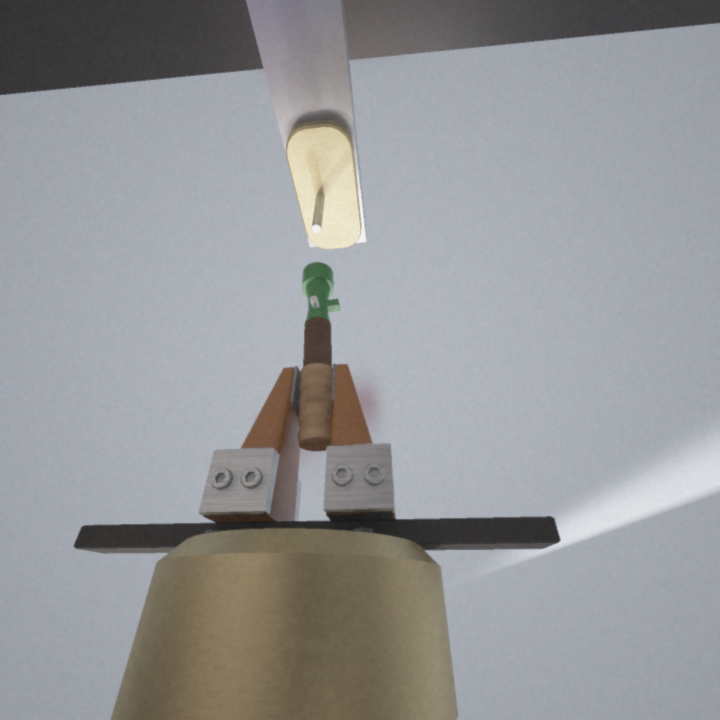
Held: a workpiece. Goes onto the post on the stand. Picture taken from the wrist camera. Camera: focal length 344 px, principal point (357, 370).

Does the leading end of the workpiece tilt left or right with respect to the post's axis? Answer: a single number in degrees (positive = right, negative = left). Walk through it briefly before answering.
Leading end at (318, 274)
50 mm back along its center line: (317, 365)
If it were straight, that would be at (308, 366)
The difference has a component of 8.8 px right
At about 2.77 px/mm, that's 8.8 / 2.77 = 3.2 mm
Its tail end leans asin(3.2 / 50) = 4° that way, so its leading end points left
Answer: -4
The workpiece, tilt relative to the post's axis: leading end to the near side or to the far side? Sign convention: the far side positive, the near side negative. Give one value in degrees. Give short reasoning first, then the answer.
Leading end at (318, 274)
50 mm back along its center line: (317, 365)
If it were straight, that would be at (308, 366)
The difference has a component of 1.7 px to the near side
At about 1.57 px/mm, that's 1.7 / 1.57 = 1.1 mm
Its tail end leans asin(1.1 / 50) = 1° that way, so its leading end points to the far side
Answer: 1
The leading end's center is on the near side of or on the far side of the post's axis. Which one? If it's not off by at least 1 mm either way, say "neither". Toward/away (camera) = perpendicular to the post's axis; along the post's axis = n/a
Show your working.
Leading end at (318, 274), post at (316, 229)
Gap along the axis ≈ 27.5 mm
Pushed straight on, it lands at (321, 236)
Its miss has a component of 6.6 px to the far side
Scale that way ≈ 1.82 px/mm
Offset = 6.6 / 1.82 = 3.6 mm
Answer: Far side
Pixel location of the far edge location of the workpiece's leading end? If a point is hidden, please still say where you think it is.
(316, 286)
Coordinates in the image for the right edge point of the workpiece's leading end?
(333, 275)
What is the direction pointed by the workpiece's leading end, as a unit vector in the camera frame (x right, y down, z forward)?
[-0.06, -0.82, 0.57]
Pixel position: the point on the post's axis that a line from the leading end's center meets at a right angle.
(312, 266)
